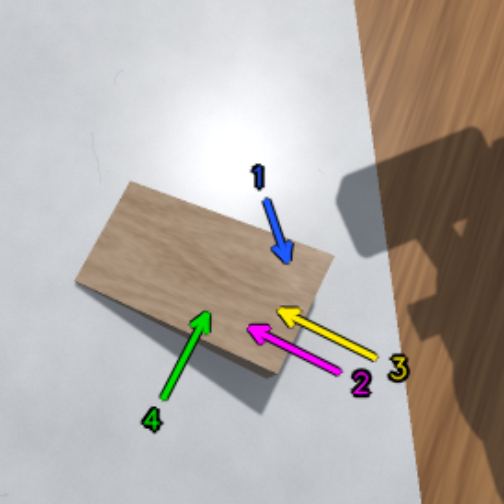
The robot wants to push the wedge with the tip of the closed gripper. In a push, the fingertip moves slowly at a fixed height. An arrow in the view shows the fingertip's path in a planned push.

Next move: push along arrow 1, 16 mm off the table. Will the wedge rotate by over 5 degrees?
Yes.
